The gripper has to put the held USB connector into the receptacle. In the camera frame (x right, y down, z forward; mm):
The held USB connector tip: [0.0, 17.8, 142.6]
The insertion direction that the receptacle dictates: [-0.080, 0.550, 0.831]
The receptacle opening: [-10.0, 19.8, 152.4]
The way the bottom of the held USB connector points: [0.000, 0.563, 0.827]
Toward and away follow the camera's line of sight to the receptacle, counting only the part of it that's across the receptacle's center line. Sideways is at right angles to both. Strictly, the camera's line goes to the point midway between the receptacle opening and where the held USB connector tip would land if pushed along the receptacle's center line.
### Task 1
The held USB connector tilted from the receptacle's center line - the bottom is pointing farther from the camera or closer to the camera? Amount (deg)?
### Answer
0°

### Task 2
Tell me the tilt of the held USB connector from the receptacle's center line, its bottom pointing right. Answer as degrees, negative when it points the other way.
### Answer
5

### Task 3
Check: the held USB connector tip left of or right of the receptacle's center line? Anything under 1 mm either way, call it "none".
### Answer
right

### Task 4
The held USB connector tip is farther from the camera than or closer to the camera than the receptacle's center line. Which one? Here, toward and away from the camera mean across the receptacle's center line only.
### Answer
closer
